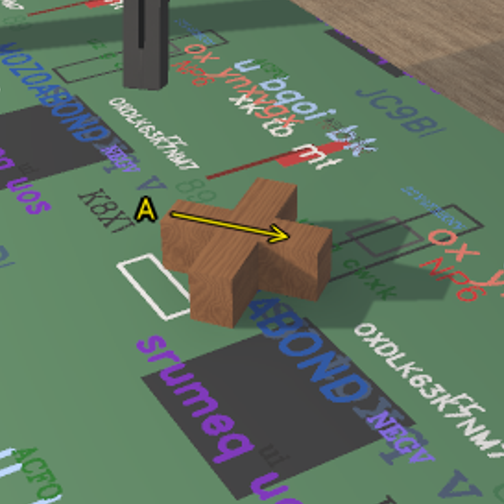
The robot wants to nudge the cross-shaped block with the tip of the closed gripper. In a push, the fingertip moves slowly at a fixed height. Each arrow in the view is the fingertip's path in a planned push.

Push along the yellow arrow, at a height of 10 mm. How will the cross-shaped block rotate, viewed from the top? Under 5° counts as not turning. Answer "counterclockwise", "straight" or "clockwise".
clockwise
